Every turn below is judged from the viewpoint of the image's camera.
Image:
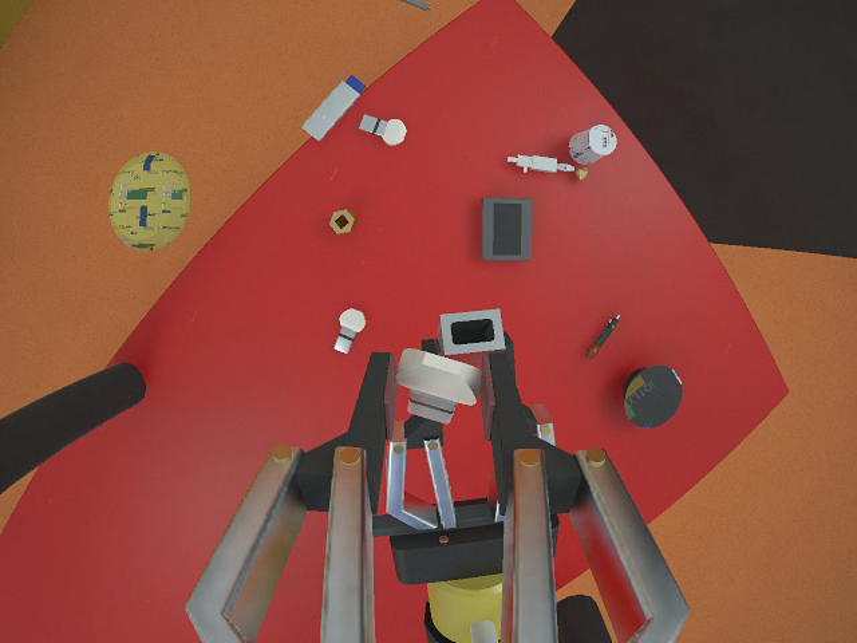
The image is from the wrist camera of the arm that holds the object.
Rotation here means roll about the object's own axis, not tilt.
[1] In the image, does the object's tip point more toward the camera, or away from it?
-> away

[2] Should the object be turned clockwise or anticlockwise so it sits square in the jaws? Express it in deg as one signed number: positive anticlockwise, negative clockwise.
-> 15.6

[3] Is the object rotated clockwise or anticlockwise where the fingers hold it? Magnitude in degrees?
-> clockwise, 15.6 degrees
